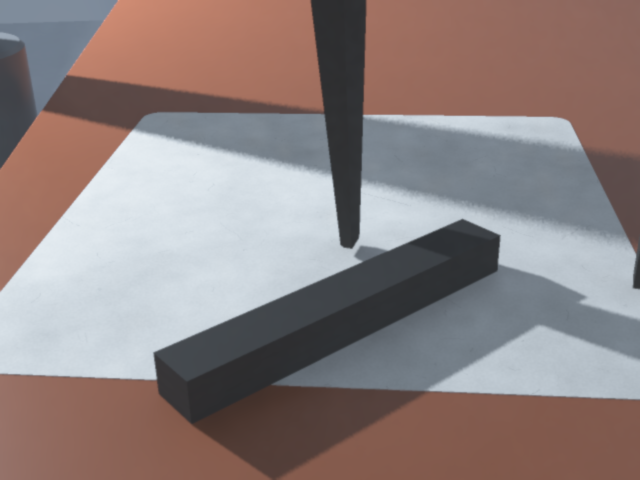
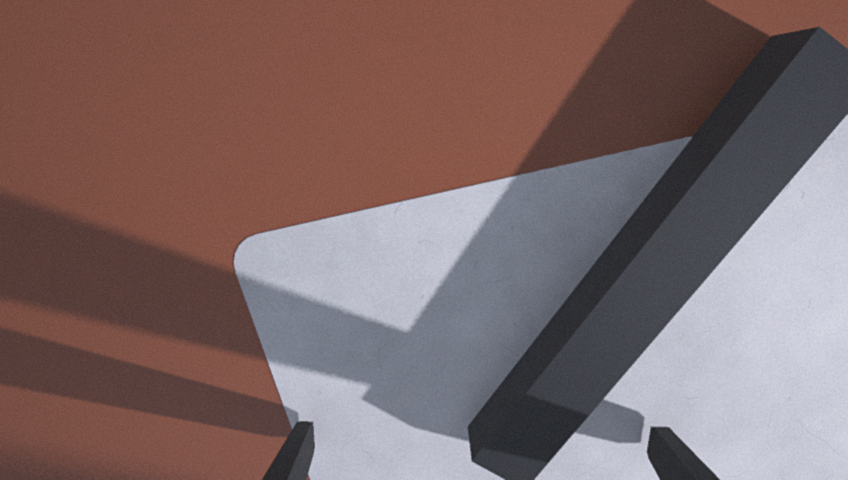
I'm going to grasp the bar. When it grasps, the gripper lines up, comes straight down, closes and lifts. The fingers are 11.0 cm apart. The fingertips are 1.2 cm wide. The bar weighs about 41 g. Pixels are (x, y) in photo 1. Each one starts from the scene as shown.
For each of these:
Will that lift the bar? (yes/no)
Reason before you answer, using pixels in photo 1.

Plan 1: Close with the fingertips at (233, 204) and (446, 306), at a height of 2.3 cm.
Way in: clear.
Between the pads: nothing. They close 0.7 cm short of it.
Answer: no

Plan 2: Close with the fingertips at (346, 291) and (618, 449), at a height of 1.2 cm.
Way in: a finger hits the bar at (335, 287).
Answer: no

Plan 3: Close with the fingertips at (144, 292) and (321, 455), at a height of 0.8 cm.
Way in: clear.
The fingers overlap it by 0.8 cm from their tips.
Width at the pads: 1.9 cm
Once gripped, the pads press on it head-on.
Weight: about 41 g
Center of mass: (346, 306), 5.2 cm horizontally from the middle of where it's gripped
The pads can hold that.
Answer: yes

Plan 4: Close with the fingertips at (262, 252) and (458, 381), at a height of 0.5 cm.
Way in: clear.
The fingers overlap it by 1.1 cm from their tips.
Width at the pads: 1.9 cm
Once gripped, the pads press on it head-on.
Weight: about 41 g
Center of mass: (346, 306), 0.3 cm horizontally from the middle of where it's gripped
The pads can hold that.
Answer: yes

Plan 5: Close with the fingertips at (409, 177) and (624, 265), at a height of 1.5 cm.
Way in: clear.
Between the pads: nothing. They close 1.1 cm to the side of it.
Answer: no

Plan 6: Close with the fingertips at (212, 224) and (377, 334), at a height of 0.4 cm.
Way in: clear.
The fingers overlap it by 1.2 cm from their tips.
Width at the pads: 1.9 cm
Once gripped, the pads press on it head-on.
Weight: about 41 g
Center of mass: (346, 306), 0.1 cm horizontally from the middle of where it's gripped
The pads can hold that.
Answer: yes

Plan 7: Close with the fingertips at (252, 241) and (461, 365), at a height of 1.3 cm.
Way in: clear.
The fingers overlap it by 0.3 cm from their tips.
Width at the pads: 1.9 cm
Once gripped, the pads press on it head-on.
Weight: about 41 g
Center of mass: (346, 306), 0.1 cm horizontally from the middle of where it's gripped
The pads can hold that.
Answer: yes
